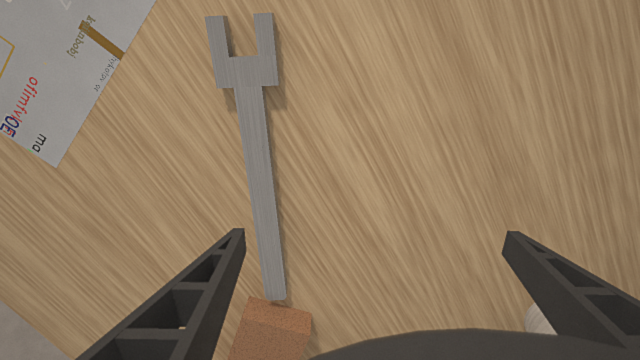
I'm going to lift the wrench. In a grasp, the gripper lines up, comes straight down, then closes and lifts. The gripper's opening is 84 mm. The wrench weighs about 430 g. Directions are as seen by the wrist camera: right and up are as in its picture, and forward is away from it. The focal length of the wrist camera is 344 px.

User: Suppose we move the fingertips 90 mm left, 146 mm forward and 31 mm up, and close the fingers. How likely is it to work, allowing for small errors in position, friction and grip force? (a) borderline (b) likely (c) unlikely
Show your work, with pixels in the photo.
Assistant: Open fingertips: (167, 164) and (278, 165)
Their height above the table: 6 mm
Way in: clear.
The fingers overlap it by 5 mm from their tips.
Width at the pads: 18 mm
Once gripped, the pads press on it head-on.
Weight: about 430 g
Center of mass: (260, 166), 1 mm horizontally from the middle of where it's gripped
The pads can hold that.
Answer: b

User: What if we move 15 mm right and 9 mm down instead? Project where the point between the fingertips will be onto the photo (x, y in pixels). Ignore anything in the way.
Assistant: (421, 267)

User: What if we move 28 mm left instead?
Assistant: (288, 241)

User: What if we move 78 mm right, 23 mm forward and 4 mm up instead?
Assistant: (564, 220)

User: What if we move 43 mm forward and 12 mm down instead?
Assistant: (359, 250)
